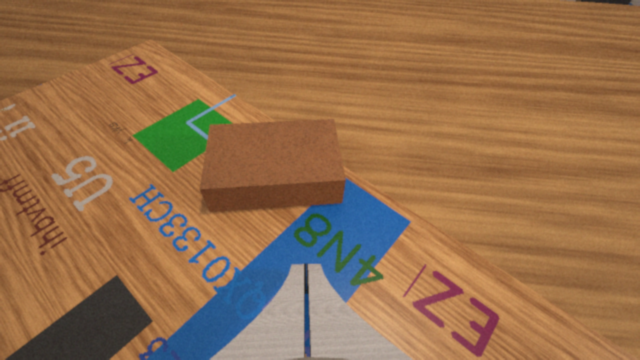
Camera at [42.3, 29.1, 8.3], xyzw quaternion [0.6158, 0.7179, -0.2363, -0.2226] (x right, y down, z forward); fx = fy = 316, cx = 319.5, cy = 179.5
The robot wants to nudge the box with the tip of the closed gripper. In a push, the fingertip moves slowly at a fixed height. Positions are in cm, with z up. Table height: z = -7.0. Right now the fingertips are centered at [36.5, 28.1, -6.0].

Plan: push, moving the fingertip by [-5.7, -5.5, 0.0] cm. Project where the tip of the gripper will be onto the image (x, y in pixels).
[231, 162]

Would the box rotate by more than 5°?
Yes
